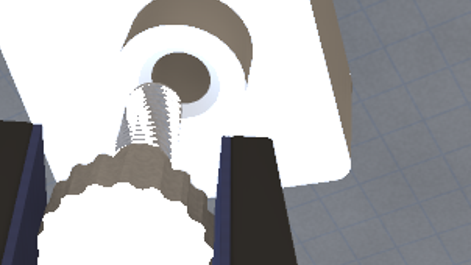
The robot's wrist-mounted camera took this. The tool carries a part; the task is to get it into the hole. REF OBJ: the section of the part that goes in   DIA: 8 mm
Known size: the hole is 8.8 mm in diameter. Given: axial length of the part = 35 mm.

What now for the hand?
Tilt the part's back end 3 degrees to the left and 6 degrees further from the camera, pivoting on its tip. Move the part 2.4 mm to the right. Then push it straight in.
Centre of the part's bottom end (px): [154, 106]
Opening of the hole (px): [179, 83]
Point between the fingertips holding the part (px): [130, 202]
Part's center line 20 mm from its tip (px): [138, 183]
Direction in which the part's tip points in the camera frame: [0.08, -0.42, 0.90]
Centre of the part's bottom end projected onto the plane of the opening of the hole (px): [163, 78]
